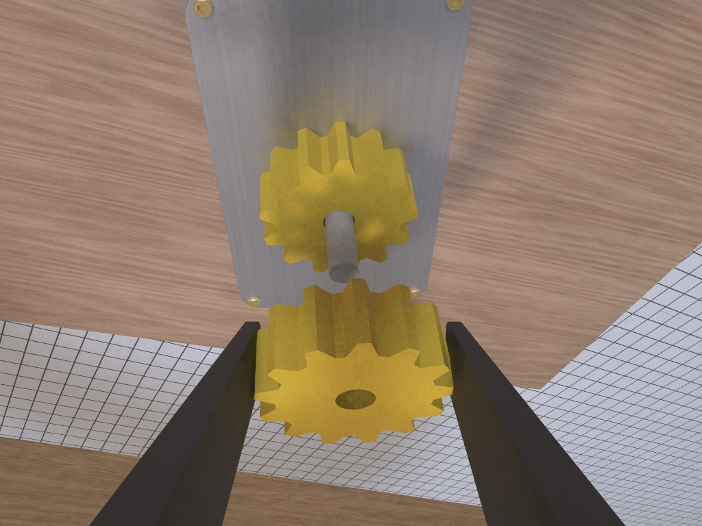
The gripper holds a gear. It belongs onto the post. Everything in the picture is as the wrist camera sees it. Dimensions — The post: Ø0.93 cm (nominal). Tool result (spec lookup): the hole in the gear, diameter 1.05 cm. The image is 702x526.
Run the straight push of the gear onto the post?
Yes. It's lined up and straight, so slide it straight on.
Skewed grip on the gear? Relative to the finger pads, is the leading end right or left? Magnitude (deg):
4° left
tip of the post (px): (344, 273)
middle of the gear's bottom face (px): (350, 337)
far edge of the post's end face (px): (344, 282)
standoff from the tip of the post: 24.1 mm
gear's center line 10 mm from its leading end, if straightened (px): (353, 368)
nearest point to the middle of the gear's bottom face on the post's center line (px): (350, 338)
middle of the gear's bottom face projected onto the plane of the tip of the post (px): (344, 272)
